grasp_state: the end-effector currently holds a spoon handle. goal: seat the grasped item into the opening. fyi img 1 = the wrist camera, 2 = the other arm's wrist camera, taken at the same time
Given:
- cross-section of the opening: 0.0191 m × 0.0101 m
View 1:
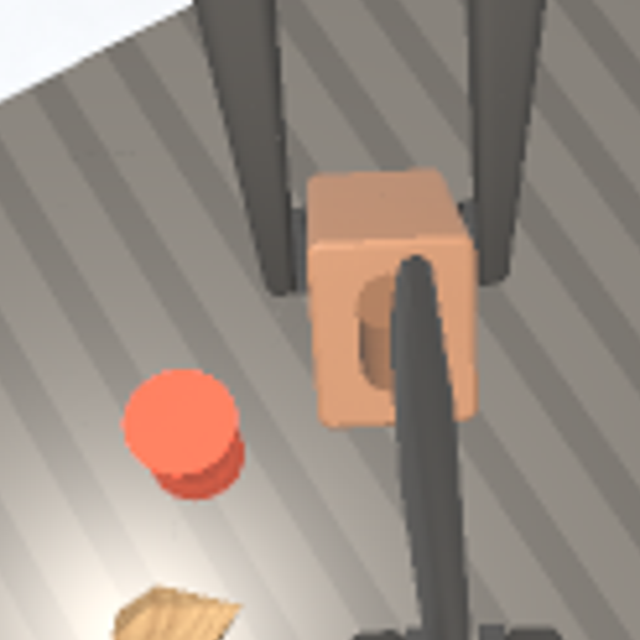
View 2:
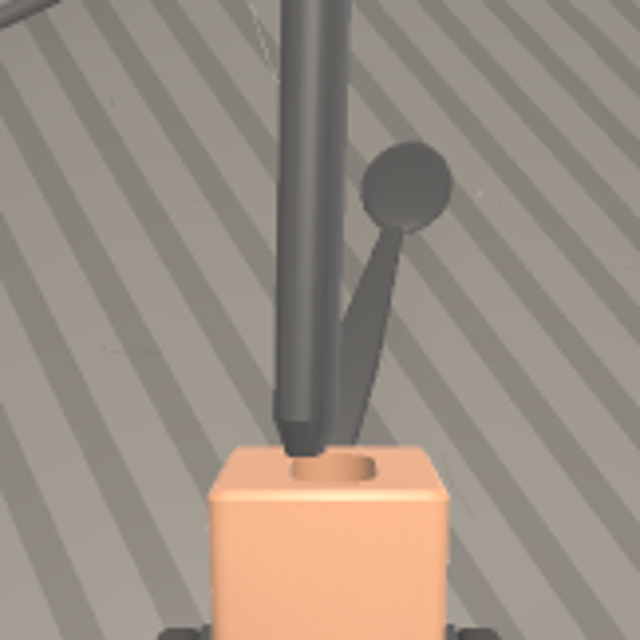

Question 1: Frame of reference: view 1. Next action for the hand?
Swing the spoon handle's back end 2° to the right and 4° toward the viewer, pivoting on its leading end. Roll it 10° anticlockwise, as seen from its back end. Move the spoon handle 4.2 mm to the left and 6.7 mm away from the viewer. Then slide it straight in.
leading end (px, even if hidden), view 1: (409, 292)
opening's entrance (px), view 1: (391, 334)
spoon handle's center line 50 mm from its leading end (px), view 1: (425, 433)
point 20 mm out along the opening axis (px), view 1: (398, 375)
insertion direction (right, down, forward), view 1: [-0.09, -0.45, 0.89]
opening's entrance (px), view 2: (333, 467)
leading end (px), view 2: (306, 453)
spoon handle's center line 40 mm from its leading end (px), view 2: (315, 65)
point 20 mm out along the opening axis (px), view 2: (333, 291)
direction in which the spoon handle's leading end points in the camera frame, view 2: [-0.03, 0.98, 0.19]
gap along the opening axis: 2.9 mm
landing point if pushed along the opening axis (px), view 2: (306, 479)
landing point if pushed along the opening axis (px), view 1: (408, 287)

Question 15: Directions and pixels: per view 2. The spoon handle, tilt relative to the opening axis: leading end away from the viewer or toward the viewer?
toward

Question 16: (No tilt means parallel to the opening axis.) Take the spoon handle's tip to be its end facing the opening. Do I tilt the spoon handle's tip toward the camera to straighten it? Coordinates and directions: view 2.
No.
